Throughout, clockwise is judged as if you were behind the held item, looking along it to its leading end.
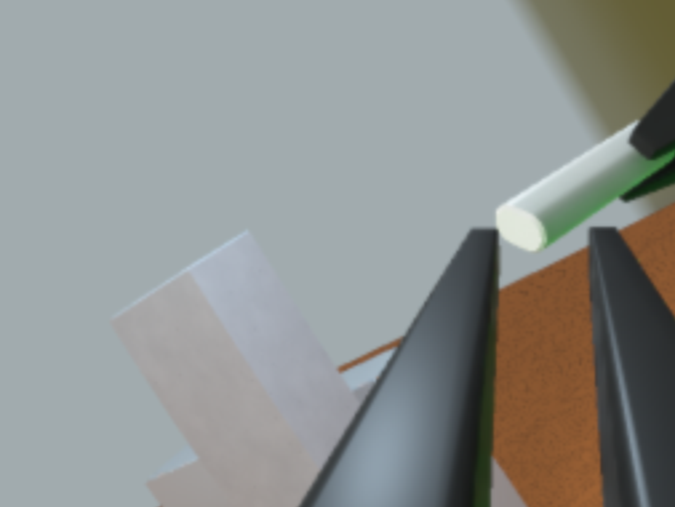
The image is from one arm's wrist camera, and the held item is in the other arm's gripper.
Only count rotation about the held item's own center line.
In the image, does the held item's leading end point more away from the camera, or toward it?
toward

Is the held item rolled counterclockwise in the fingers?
no

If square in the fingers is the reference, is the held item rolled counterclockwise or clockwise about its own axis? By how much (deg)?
clockwise, 26°
